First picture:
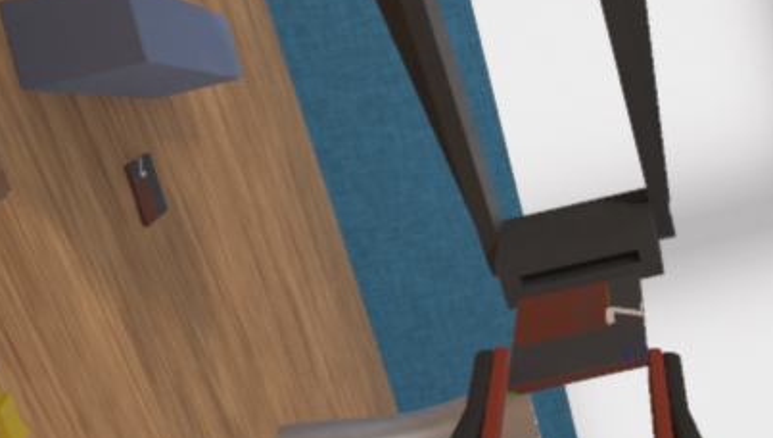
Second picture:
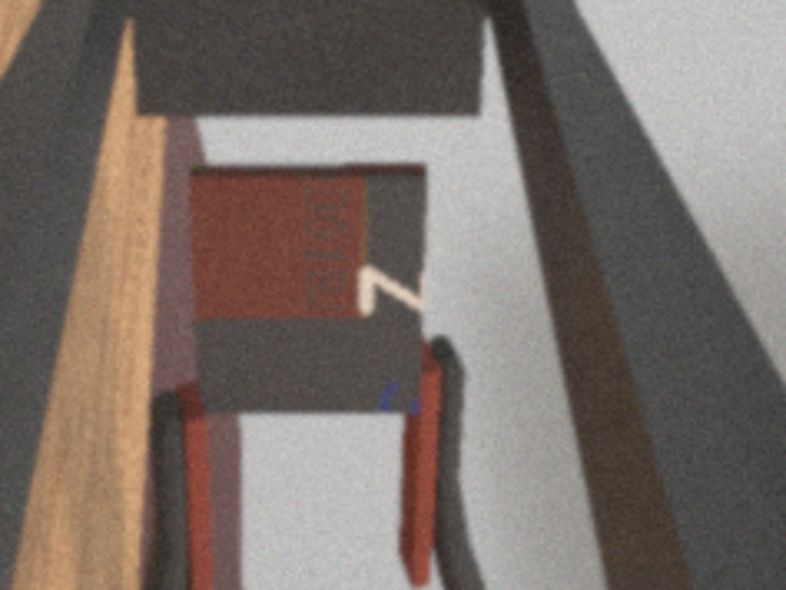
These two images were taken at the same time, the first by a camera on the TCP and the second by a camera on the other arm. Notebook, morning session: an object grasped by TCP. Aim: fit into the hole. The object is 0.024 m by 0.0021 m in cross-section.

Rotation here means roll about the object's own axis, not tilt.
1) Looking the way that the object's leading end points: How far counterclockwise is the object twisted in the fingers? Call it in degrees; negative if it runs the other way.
15
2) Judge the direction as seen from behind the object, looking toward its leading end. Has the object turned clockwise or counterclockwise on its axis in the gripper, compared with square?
counterclockwise
